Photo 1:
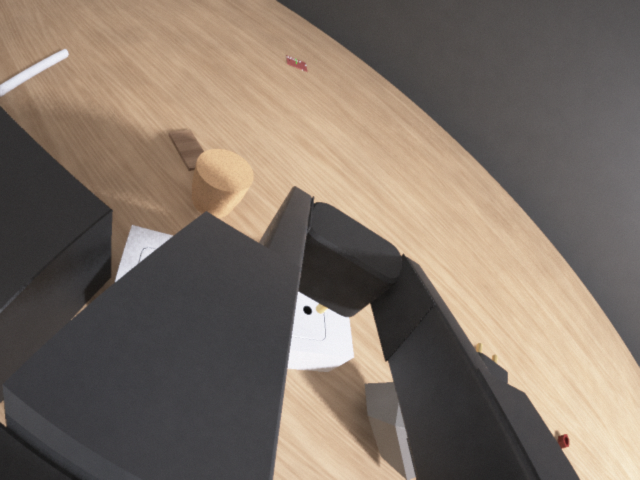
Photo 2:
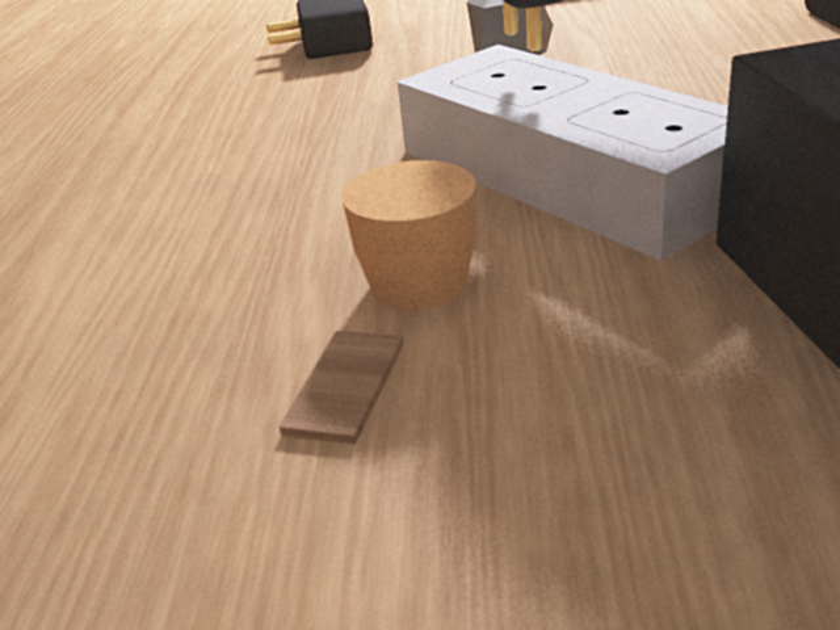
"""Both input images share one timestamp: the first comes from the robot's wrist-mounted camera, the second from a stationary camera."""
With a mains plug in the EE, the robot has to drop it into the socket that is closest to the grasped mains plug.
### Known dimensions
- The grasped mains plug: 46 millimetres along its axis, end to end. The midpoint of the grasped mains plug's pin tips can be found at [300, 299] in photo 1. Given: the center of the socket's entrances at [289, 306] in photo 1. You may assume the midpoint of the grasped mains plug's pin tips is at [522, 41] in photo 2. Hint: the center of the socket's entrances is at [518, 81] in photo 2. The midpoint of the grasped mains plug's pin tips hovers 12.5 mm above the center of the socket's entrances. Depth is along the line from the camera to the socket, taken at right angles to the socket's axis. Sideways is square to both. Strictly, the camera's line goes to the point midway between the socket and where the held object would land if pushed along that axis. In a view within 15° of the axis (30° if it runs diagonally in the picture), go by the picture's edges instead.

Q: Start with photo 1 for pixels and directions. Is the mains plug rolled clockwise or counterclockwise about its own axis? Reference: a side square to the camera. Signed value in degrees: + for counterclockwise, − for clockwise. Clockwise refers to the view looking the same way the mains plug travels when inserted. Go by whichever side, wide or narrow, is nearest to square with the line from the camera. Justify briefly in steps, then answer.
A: Across its bottom, its midline runs from [277, 286] to [323, 312]
Square to the camera, that would run from [281, 281] to [319, 318]
So it's rolled about 19° counterclockwise
Final answer: 19
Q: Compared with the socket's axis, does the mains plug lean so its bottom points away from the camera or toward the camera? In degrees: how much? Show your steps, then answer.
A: If it were straight, the mains plug would be seen about 38° from end-on
It's seen about 38° from end-on
Its tail end leans 38 - 38 = 0°
Final answer: 0°
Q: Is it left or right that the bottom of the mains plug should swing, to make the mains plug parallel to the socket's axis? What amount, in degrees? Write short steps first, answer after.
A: Bottom at [300, 299]
30 mm back along its center line: [335, 263]
If it were straight, that would be at [335, 263]
The difference has a component of 0.0 px left
At about 2.68 px/mm, that's 0.0 / 2.68 = 0.0 mm
Its tail end leans asin(0.0 / 30) = 0° that way
Final answer: 0°
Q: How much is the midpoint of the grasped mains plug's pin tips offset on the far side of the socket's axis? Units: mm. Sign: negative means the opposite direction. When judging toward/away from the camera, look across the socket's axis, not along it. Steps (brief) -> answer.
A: Photo 1: bottom at [300, 299], socket at [289, 306]
Photo 2: bottom at [522, 41], socket at [518, 81]
Let g be the gap along the axis, d the offset away from photo 1's camera, and s the offset to the right in photo 1
s ≈ 1.4 mm
In photo 1 it looks 5.7 mm out along the axis: 0.59 g + 0.81 d - 0.01 s = 5.7
In photo 2 it looks 12.3 mm out along the axis: 0.94 g - 0.02 d + 0.34 s = 12.3
Solving: g = 12.5 mm, d = -2.1 mm
Final answer: -2.1
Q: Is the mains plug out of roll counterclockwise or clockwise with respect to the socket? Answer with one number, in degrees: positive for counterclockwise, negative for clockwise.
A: -21
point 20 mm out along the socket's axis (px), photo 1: [308, 286]
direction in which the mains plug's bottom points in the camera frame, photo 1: [-0.47, 0.57, 0.68]
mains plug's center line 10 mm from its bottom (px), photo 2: [521, 8]
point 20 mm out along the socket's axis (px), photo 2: [515, 19]
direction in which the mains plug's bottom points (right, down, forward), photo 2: [0.10, 0.83, 0.55]
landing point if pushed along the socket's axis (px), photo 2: [524, 79]
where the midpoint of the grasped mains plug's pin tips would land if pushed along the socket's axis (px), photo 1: [289, 311]
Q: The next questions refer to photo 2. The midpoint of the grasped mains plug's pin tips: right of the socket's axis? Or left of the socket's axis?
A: right
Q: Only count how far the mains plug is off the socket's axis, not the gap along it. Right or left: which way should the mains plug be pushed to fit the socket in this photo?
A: It should be pushed to the left.
